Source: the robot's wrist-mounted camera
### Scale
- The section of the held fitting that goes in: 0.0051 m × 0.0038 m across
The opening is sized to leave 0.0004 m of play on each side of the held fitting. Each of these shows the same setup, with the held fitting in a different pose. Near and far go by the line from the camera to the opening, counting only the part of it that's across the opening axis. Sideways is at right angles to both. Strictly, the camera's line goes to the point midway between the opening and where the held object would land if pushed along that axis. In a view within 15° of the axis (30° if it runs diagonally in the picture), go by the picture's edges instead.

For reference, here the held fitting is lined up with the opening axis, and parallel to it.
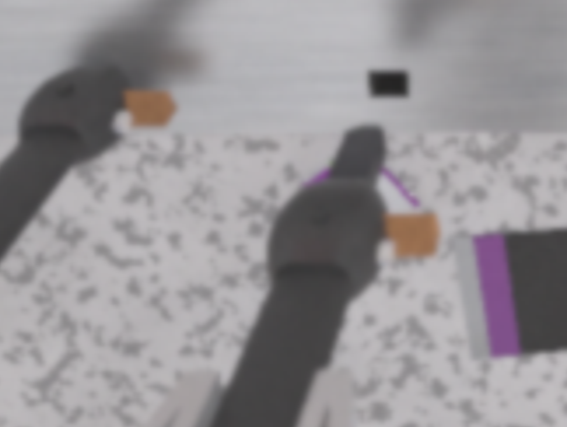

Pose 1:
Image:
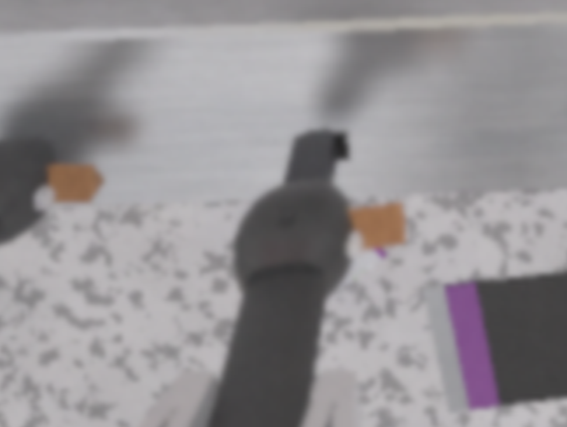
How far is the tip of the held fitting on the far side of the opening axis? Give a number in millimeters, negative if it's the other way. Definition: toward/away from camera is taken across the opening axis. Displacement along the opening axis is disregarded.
-2.9
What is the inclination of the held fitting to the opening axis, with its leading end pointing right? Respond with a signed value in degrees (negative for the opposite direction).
-7
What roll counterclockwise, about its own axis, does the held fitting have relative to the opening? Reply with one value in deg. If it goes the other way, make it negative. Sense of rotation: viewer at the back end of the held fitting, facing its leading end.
2
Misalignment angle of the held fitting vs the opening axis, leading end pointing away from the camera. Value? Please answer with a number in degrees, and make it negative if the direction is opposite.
4

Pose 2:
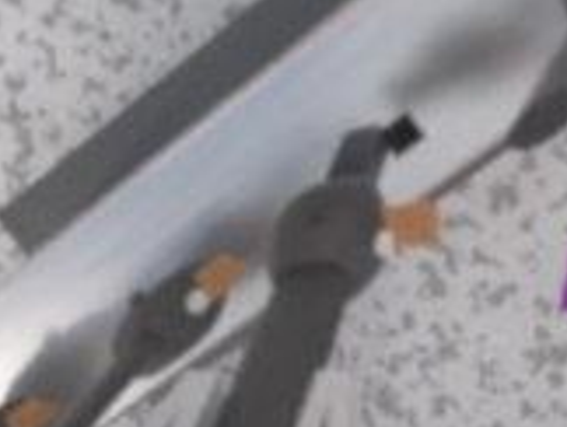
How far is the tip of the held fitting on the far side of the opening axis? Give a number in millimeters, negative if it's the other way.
-0.5
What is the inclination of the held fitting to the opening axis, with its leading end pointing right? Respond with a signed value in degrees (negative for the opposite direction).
-12
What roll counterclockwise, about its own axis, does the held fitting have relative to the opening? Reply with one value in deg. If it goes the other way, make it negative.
-31
